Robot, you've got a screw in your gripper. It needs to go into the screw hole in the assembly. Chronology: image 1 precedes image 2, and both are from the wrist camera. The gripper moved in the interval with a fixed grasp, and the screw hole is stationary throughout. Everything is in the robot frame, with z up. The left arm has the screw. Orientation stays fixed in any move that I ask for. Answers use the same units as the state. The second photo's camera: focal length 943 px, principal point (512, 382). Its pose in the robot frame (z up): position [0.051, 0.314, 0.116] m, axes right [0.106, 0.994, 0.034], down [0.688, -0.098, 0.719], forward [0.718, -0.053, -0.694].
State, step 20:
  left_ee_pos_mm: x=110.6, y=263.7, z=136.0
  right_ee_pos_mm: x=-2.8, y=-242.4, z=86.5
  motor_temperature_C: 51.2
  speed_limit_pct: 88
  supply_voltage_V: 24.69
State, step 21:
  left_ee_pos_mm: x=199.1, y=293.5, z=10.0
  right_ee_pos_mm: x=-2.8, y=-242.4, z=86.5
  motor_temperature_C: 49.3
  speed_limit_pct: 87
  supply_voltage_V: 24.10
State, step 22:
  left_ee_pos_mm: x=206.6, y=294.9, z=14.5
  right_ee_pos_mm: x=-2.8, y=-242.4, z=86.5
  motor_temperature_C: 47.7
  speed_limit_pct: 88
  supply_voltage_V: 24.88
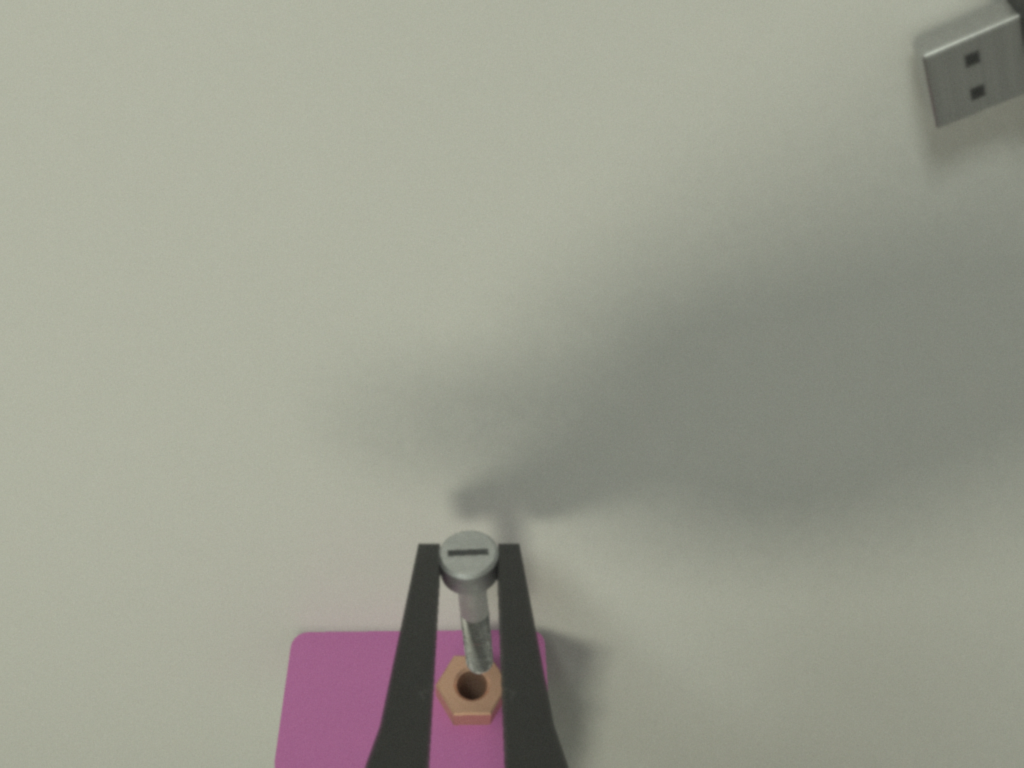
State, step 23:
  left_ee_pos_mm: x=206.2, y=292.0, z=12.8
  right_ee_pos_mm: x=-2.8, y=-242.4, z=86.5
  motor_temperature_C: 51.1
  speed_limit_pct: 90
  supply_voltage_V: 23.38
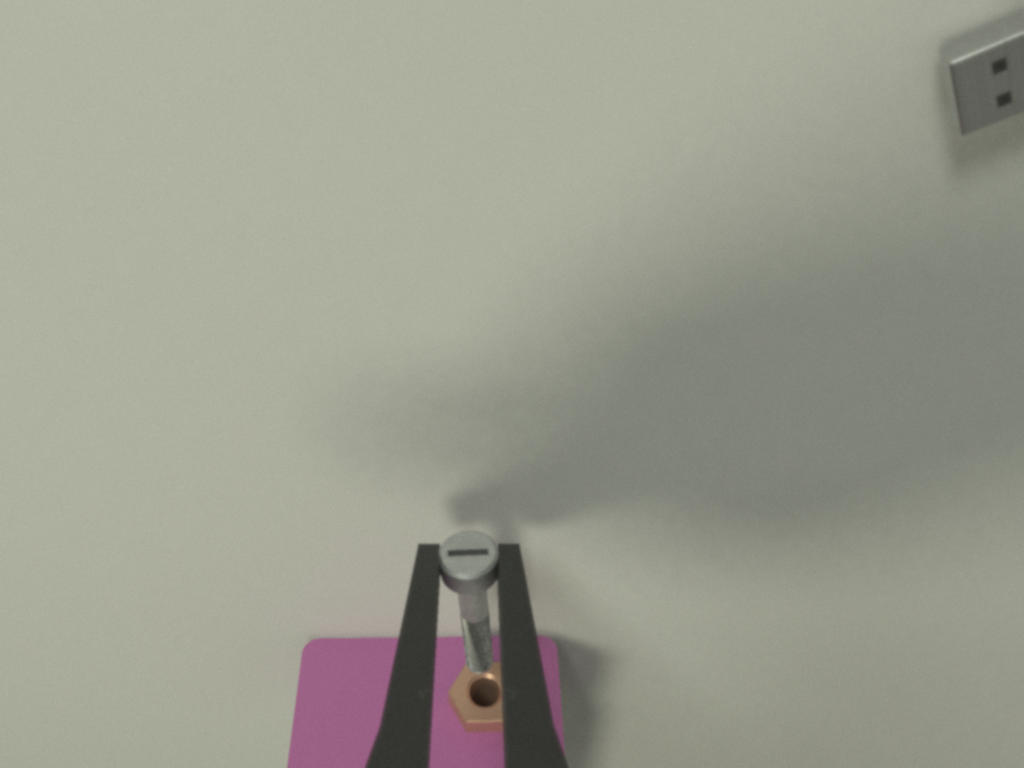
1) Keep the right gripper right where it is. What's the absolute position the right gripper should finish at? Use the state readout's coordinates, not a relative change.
x=-2.8, y=-242.4, z=86.5
